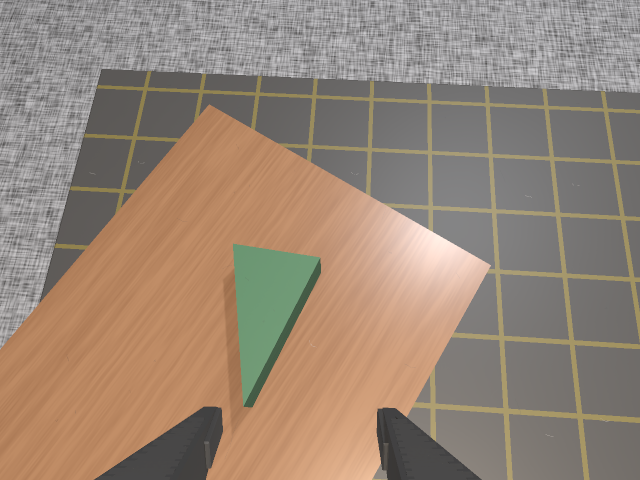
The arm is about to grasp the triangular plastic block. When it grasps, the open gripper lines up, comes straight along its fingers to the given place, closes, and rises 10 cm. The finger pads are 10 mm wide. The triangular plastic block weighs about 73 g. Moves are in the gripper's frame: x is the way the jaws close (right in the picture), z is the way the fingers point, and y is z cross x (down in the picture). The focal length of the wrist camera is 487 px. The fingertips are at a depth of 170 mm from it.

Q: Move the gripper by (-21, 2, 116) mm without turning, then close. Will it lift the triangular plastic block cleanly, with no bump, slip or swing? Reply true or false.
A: false
